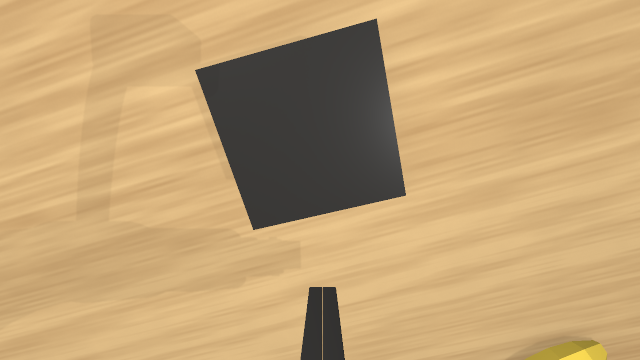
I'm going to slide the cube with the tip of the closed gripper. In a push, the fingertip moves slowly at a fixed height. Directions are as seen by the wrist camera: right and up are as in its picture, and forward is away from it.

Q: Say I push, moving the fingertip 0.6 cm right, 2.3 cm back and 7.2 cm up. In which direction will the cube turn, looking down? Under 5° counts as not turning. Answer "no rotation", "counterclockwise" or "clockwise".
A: counterclockwise

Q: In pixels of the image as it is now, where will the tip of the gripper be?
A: (336, 162)

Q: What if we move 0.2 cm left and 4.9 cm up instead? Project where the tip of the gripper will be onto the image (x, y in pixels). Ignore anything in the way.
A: (319, 209)

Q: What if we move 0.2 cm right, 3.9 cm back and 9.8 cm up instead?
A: (330, 91)

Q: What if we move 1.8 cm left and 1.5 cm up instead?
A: (287, 274)

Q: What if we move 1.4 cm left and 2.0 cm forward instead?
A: (298, 288)
